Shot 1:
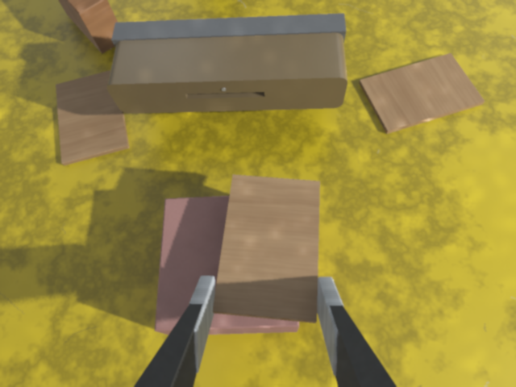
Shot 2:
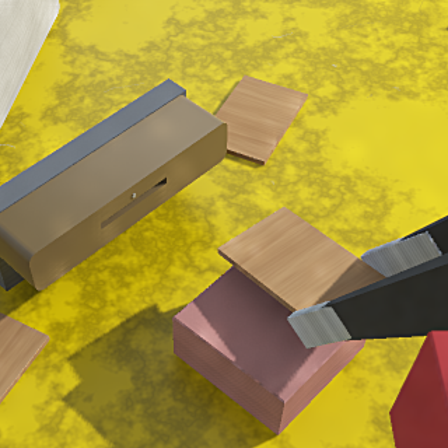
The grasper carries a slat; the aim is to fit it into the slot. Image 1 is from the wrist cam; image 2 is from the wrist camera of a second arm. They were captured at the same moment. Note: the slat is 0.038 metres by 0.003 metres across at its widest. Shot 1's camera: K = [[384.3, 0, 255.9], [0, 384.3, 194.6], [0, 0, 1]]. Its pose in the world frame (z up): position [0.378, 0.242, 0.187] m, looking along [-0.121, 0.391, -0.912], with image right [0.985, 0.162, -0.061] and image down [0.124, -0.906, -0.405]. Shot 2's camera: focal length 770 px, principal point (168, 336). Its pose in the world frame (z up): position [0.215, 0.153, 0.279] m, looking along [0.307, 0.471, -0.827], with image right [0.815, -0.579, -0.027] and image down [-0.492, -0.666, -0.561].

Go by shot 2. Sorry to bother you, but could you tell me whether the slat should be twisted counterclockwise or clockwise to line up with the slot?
Counterclockwise
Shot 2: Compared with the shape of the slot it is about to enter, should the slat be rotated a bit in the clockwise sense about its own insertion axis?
No
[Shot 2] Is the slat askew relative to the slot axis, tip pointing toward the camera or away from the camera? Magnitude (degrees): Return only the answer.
Away, 7 degrees
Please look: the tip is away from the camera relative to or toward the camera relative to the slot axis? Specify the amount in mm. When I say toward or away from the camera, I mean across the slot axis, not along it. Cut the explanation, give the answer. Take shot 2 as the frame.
Away, 13.8 mm
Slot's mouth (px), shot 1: (225, 95)
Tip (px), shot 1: (276, 179)
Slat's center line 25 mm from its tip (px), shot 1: (271, 231)
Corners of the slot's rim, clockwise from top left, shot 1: (185, 94), (264, 91), (264, 96), (186, 98)
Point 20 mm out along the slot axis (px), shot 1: (223, 129)
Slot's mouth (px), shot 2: (134, 202)
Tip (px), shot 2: (251, 229)
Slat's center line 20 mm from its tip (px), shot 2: (284, 254)
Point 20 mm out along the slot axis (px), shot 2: (166, 227)
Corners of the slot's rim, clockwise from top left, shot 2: (100, 223), (166, 177), (166, 183), (101, 229)
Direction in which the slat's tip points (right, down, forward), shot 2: [-0.63, -0.58, 0.52]
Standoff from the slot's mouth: 46.0 mm
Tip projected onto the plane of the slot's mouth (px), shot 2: (175, 174)
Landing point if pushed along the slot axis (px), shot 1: (275, 94)
